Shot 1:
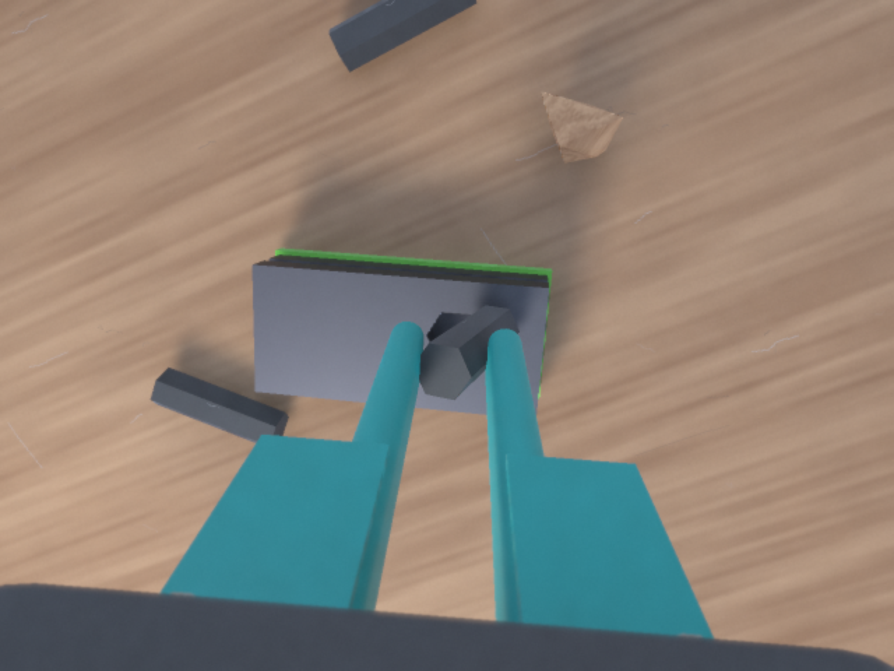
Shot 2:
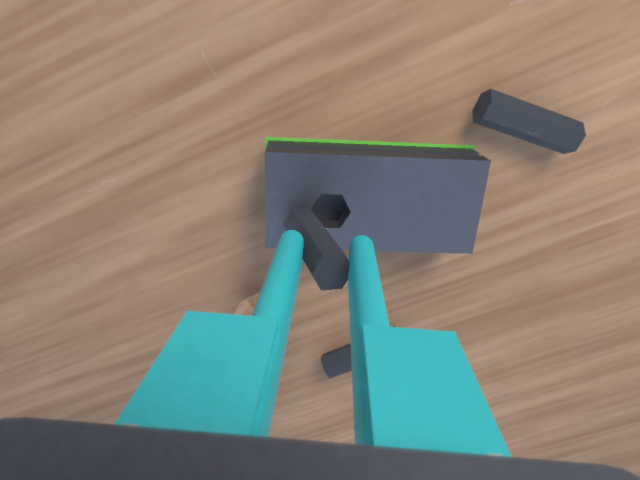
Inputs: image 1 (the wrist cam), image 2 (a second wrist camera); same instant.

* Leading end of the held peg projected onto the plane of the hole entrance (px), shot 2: (300, 221)
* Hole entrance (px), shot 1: (454, 337)
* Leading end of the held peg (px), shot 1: (495, 328)
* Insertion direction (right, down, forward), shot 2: [-0.05, -0.40, 0.91]
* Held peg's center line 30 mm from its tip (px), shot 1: (455, 360)

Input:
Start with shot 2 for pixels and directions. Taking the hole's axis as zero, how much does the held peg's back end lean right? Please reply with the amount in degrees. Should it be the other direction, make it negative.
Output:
13.1

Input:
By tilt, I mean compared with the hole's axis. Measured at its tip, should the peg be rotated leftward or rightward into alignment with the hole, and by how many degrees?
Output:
Rightward, 13.1°
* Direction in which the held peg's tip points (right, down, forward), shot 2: [-0.27, -0.39, 0.88]
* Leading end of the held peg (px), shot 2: (300, 223)
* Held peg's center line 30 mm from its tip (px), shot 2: (324, 260)
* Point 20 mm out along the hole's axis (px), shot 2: (334, 234)

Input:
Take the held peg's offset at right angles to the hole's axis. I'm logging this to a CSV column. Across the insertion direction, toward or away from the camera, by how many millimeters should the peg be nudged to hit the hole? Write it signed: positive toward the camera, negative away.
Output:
2.4

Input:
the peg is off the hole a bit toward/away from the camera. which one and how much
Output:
away, 2.4 mm
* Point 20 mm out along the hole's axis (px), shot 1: (444, 360)
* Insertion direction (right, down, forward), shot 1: [0.12, -0.26, 0.96]
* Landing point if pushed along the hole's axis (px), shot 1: (495, 326)

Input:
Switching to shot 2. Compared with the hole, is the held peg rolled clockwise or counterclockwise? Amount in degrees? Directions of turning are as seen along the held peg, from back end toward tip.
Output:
Clockwise, 0.9°
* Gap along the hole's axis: 1.6 mm

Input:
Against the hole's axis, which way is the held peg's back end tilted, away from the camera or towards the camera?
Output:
Away

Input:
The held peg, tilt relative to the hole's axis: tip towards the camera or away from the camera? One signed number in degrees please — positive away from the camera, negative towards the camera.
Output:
-1.7
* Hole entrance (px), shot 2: (330, 211)
